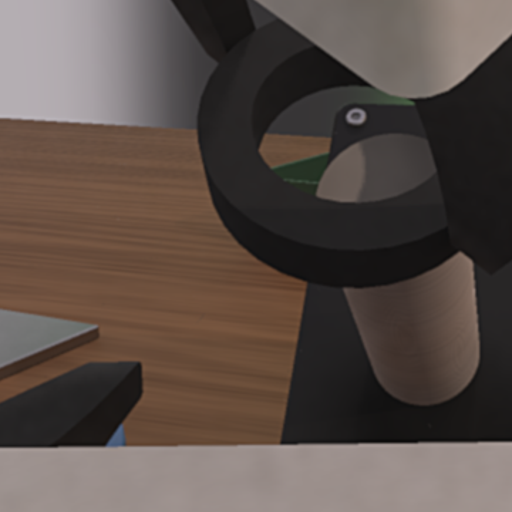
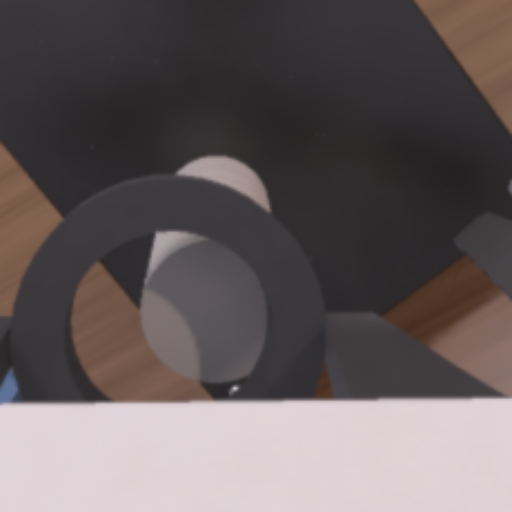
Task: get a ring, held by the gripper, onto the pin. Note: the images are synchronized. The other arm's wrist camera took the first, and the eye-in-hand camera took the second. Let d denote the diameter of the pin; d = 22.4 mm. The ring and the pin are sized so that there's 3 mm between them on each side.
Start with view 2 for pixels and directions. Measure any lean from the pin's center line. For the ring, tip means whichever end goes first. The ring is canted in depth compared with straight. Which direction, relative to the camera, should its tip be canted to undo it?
Toward the camera

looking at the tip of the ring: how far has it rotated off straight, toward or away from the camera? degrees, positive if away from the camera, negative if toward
+8.6°

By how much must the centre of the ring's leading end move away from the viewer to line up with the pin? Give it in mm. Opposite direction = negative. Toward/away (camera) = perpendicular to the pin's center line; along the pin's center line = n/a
-0.5

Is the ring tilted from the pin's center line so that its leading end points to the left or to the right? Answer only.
Left

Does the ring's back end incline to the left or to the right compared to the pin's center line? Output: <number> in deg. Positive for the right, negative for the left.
+2.4
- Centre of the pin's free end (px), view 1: [391, 197]
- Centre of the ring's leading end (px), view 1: [355, 160]
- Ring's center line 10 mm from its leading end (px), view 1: [355, 118]
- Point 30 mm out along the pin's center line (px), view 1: [363, 75]
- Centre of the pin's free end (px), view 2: [215, 311]
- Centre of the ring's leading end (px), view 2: [170, 320]
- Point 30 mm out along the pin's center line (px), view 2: [215, 397]
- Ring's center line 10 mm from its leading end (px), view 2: [170, 335]
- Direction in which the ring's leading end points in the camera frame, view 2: [-0.09, -0.02, 1.00]
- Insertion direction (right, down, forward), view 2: [-0.04, -0.17, 0.99]
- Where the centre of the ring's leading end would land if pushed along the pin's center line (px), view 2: [171, 312]
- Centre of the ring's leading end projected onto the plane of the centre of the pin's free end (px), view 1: [359, 172]

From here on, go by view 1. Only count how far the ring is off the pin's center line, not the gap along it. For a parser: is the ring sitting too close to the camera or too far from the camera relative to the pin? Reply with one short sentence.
It is too far from the camera.

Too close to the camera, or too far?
Too far.
